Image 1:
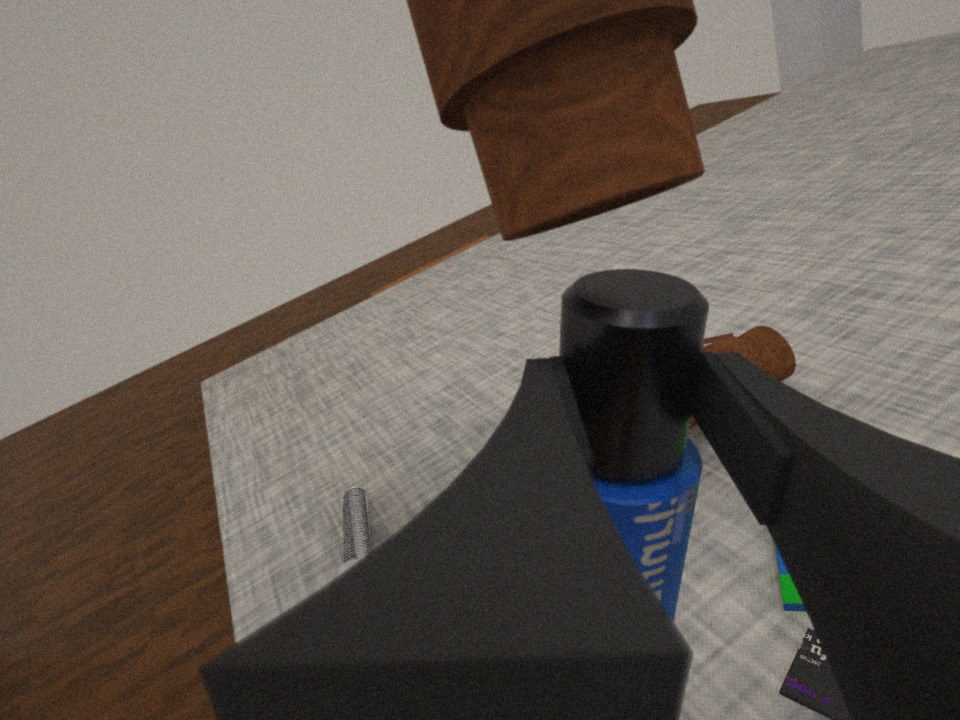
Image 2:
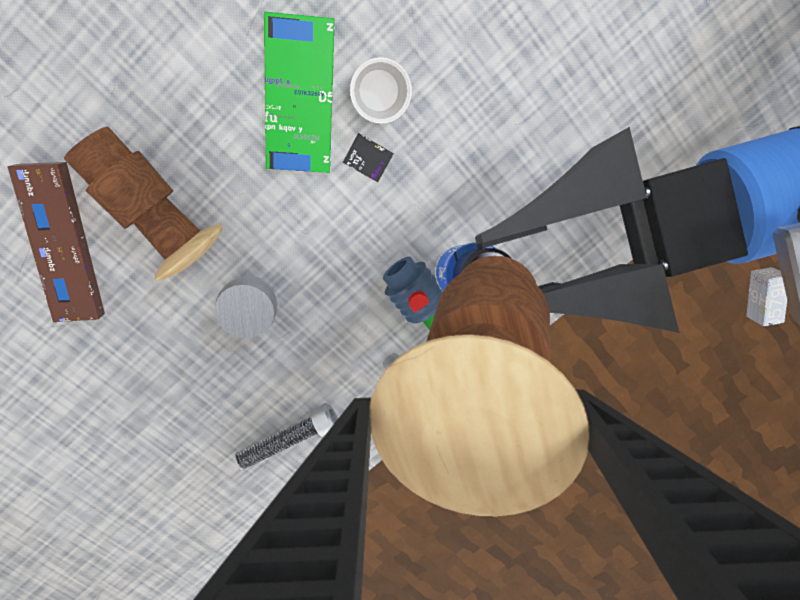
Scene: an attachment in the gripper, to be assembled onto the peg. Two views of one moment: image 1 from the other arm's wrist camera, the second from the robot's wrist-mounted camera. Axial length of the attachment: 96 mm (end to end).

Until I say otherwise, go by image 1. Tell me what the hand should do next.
Tilt the attachment's tail end 20 deg to the right and 15 deg toward the viewer, pivoting on its leading end. Shift the attachment 6.8 mm to the right. Then guide it straight on.
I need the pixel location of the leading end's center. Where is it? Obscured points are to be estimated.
[600, 209]
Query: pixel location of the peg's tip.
[634, 288]
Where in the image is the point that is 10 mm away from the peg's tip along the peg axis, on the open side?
[640, 231]
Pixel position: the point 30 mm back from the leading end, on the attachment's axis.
[548, 26]
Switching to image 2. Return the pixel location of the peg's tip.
[490, 276]
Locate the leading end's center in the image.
[495, 294]
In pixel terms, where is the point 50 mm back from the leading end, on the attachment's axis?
[486, 355]
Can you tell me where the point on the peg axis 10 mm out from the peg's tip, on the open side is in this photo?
[494, 277]
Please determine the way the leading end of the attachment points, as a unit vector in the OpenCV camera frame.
[0.22, -0.42, 0.88]
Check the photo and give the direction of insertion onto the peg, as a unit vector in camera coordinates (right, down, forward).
[-0.02, -0.07, 1.00]
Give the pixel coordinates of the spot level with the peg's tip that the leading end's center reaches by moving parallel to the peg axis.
[489, 292]
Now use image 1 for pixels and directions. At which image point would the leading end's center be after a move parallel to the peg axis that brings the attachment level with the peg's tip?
[594, 285]
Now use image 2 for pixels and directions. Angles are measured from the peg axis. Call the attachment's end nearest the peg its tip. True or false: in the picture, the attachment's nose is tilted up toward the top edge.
True
